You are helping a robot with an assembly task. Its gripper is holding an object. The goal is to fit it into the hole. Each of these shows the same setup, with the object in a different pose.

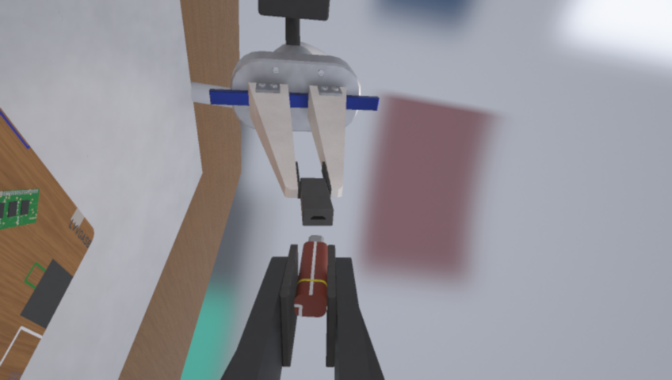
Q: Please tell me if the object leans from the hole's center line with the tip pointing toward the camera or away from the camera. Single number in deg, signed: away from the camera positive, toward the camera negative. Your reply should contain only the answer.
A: 4
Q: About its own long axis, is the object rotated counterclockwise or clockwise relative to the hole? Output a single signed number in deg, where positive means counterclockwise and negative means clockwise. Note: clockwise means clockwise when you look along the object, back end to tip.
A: 0
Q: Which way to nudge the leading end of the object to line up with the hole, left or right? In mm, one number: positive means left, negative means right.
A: -1.8
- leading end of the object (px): (316, 236)

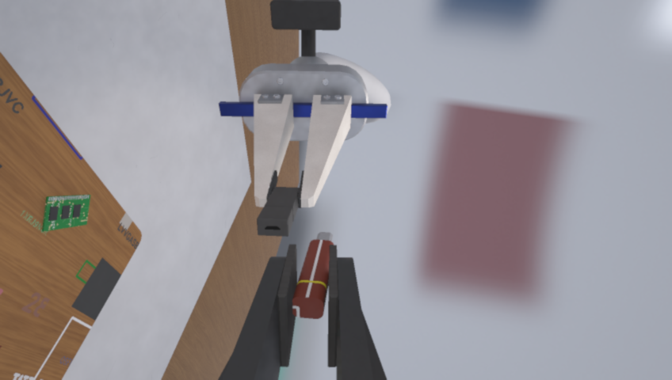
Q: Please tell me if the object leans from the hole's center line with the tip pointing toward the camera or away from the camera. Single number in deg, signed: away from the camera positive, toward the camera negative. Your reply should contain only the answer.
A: -2
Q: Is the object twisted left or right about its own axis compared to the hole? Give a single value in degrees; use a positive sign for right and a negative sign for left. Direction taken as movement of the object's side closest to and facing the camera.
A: 0
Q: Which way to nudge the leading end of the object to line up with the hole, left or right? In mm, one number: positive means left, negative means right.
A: 20.4
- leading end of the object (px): (325, 233)

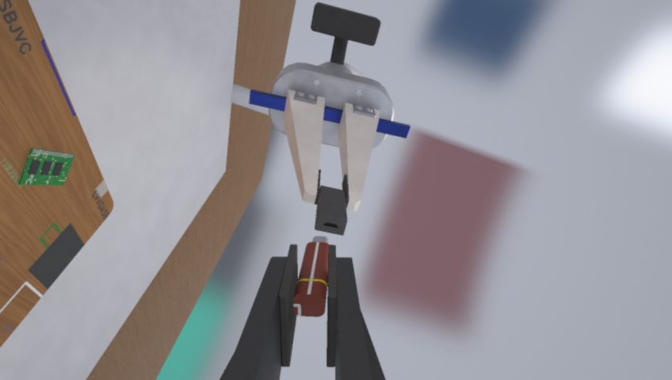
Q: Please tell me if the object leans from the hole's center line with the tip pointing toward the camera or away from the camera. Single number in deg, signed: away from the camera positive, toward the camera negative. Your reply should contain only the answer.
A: 1
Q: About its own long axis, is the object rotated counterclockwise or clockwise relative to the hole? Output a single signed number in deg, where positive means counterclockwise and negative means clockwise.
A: 12
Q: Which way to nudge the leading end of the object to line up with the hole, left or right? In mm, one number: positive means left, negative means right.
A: -4.0
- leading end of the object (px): (320, 237)

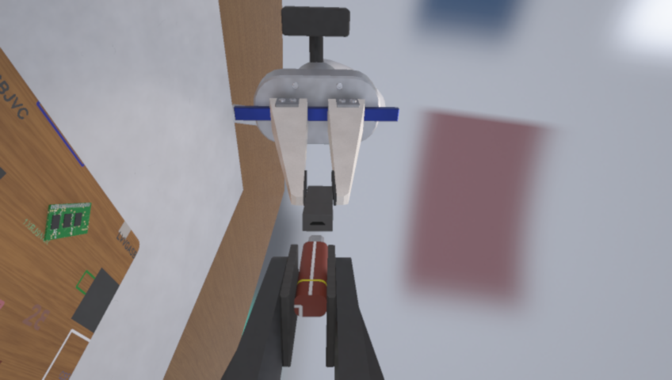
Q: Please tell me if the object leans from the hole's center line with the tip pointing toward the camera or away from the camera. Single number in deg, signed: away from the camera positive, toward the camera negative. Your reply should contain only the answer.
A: 0
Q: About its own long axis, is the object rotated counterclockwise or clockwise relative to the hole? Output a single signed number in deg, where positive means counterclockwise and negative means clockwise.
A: 0
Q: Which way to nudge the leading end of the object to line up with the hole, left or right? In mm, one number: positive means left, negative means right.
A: 0.0
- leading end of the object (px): (316, 236)

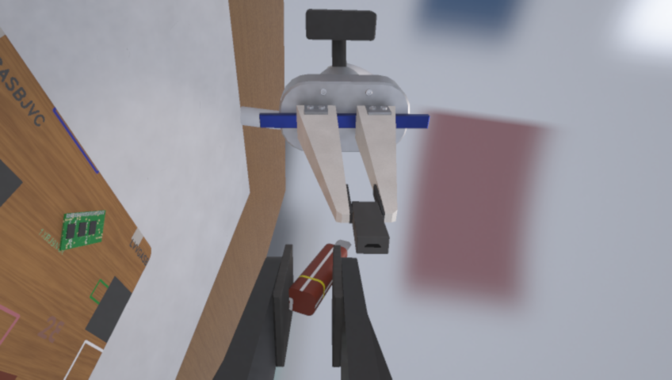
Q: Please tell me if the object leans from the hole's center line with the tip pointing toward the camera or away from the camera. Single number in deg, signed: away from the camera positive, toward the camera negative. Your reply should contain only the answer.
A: 7
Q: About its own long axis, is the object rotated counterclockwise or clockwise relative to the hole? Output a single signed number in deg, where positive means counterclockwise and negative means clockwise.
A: -5
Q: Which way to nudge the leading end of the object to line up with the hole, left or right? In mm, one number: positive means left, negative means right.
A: -10.5
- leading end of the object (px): (344, 241)

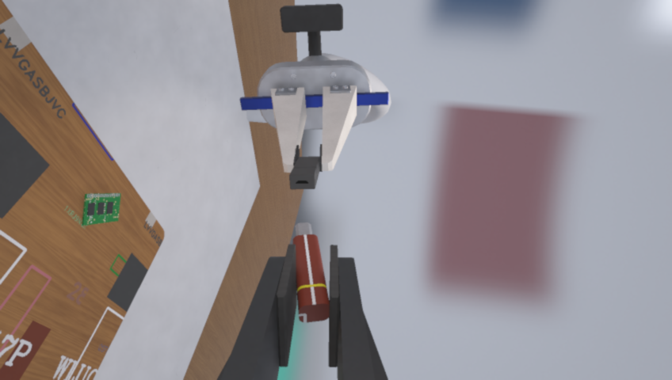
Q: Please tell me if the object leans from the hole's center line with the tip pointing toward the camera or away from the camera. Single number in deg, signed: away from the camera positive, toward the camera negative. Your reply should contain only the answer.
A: -8
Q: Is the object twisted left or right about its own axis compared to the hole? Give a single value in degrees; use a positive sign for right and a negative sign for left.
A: 3
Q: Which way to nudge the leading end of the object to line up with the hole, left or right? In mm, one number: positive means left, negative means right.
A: 6.0
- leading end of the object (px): (303, 223)

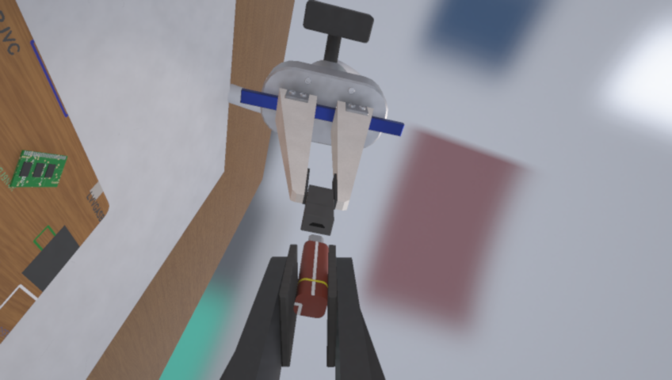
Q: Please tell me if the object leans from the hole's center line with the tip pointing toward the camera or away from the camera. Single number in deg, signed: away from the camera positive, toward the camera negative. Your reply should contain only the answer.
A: 0
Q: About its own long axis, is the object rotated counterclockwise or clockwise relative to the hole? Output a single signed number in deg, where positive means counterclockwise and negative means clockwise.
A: 0
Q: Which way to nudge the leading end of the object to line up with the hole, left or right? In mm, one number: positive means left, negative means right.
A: 0.1
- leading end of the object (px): (316, 236)

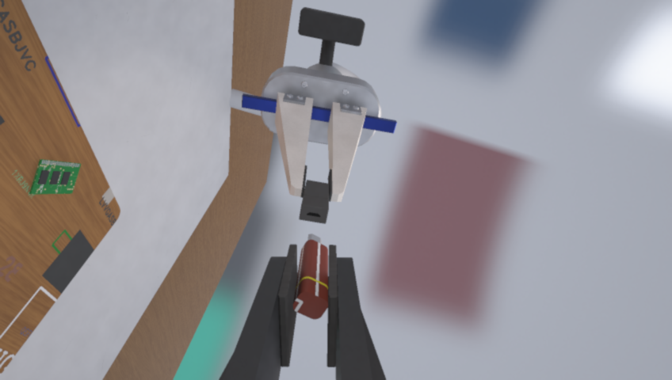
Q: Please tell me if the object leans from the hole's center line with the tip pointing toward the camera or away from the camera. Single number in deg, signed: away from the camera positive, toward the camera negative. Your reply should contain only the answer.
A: 0
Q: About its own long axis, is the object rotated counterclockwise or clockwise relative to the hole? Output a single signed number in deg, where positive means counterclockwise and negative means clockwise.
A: -20
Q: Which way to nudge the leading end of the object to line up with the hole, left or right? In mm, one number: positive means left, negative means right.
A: 1.7
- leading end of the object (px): (315, 236)
